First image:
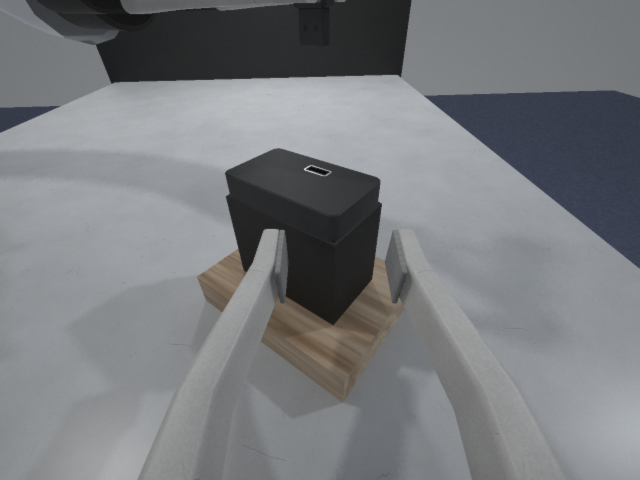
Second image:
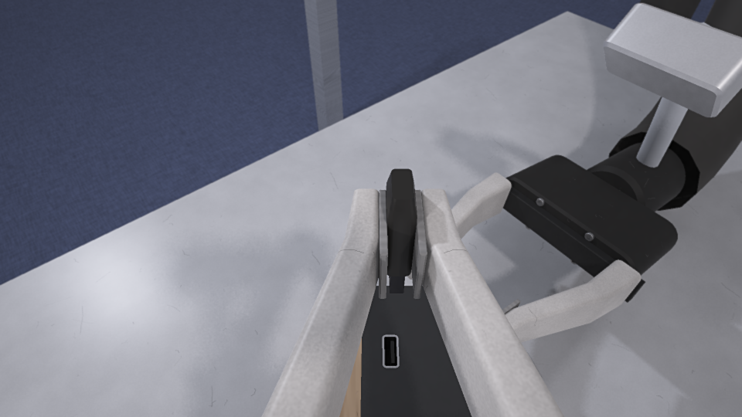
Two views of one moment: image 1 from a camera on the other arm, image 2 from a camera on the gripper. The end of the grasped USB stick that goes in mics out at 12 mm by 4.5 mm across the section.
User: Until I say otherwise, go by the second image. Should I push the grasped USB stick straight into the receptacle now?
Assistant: Yes. It's lined up and straight, so slide it straight in.

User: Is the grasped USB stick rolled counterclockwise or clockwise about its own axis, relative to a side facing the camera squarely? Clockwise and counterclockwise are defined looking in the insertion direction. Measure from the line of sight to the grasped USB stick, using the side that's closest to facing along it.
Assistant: counterclockwise
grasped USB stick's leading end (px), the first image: (314, 45)
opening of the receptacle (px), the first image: (317, 170)
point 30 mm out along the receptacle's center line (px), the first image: (316, 109)
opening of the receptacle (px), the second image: (390, 351)
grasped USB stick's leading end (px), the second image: (395, 277)
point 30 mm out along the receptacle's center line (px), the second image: (393, 315)
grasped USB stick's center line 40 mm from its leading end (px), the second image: (401, 191)
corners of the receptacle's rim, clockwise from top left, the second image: (384, 336), (396, 336), (397, 365), (384, 365)
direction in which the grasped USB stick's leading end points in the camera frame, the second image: [0.00, 0.68, 0.74]
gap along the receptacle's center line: 0.0549 m
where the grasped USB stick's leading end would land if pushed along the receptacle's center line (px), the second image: (390, 351)
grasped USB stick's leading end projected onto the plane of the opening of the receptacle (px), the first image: (317, 170)
